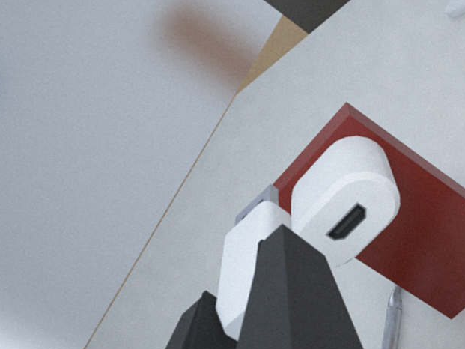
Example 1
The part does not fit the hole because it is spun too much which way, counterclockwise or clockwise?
clockwise

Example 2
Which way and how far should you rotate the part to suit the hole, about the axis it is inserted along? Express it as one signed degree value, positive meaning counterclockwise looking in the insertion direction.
+5°

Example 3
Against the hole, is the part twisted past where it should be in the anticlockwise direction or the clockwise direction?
clockwise

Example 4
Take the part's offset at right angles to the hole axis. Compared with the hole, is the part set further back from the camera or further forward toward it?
Further forward

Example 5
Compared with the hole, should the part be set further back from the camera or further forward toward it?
Further back

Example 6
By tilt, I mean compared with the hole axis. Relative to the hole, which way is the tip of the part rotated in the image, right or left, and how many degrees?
Left, 2 degrees

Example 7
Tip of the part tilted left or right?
Left

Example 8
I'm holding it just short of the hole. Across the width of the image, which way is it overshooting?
To the left.

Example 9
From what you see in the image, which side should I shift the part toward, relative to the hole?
The right
